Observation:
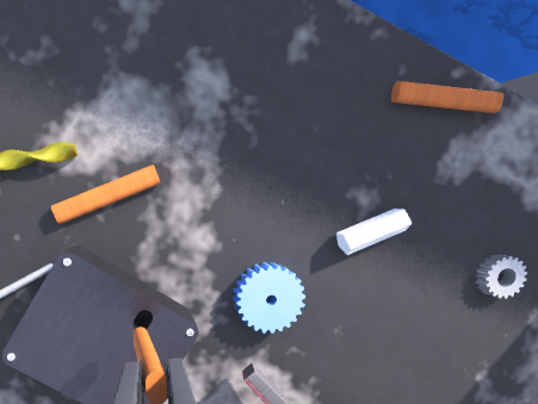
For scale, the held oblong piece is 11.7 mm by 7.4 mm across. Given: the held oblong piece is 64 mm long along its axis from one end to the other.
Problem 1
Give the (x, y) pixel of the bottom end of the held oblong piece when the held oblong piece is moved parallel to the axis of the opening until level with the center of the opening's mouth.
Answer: (141, 323)
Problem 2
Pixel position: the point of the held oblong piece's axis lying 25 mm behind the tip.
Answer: (145, 353)
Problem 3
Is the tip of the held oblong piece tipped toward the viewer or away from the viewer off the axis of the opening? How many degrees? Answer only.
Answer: Away, 8°
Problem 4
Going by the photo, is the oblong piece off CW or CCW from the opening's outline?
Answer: It's off 35° CCW.
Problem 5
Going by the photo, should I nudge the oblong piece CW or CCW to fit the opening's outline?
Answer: Nudge it 35° CW.
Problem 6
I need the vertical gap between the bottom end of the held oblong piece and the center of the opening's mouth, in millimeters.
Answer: 21.1 mm
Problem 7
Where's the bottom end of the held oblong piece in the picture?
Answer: (140, 338)
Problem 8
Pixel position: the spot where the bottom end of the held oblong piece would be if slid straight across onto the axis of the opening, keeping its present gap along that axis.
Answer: (142, 335)
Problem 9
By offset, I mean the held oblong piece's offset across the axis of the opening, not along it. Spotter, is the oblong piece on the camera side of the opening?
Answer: No
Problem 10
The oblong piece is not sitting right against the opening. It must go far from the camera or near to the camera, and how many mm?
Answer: Near to the camera, by 1.6 mm.
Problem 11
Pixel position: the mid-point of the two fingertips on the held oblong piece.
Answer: (154, 374)
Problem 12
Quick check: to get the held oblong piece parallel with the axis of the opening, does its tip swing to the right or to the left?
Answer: Right
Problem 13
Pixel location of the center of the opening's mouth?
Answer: (142, 320)
